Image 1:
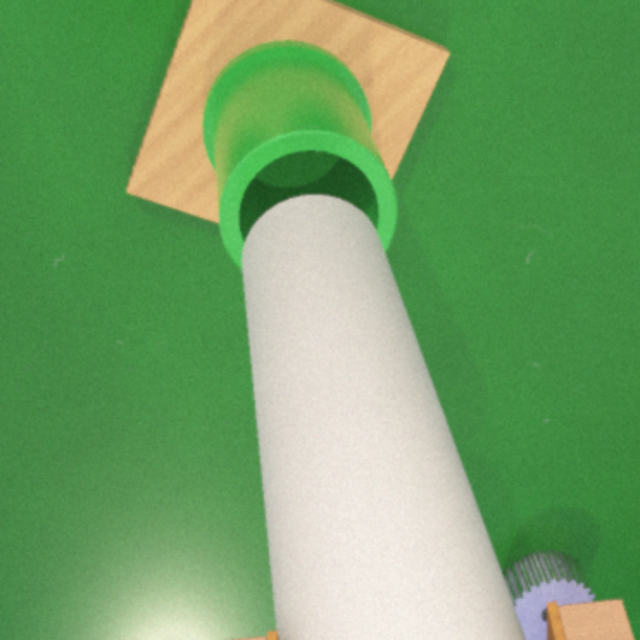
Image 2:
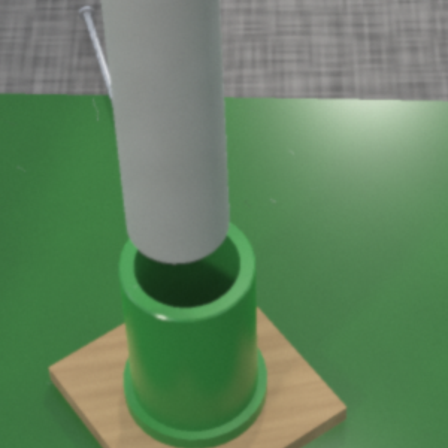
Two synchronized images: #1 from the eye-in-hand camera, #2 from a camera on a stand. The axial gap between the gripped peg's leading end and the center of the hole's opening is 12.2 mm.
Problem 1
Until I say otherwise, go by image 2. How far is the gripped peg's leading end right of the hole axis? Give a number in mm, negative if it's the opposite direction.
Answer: -1.2
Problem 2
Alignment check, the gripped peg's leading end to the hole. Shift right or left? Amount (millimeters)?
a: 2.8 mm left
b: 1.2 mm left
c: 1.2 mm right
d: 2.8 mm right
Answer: c
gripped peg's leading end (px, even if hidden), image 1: x=311, y=254
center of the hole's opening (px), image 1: x=309, y=217
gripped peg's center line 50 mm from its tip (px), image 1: x=355, y=451
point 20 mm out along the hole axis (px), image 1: x=323, y=273
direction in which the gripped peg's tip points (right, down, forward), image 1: [-0.14, -0.48, 0.86]
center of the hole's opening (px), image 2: x=186, y=264
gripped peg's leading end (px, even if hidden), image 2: x=178, y=228
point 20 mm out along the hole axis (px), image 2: x=182, y=203
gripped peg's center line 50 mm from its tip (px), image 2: x=165, y=56
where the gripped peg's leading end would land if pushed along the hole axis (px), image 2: x=181, y=264
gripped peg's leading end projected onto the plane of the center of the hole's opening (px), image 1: x=303, y=221
